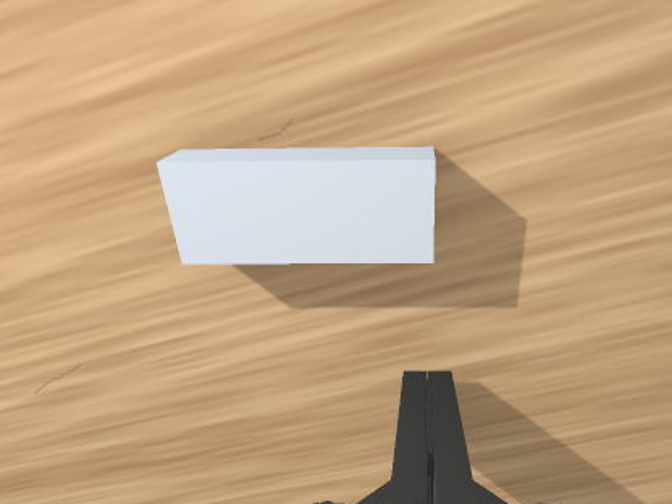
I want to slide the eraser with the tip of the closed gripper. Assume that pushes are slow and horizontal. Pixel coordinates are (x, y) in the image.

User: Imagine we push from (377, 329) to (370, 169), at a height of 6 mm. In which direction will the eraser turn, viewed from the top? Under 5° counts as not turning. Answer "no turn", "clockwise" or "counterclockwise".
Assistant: counterclockwise
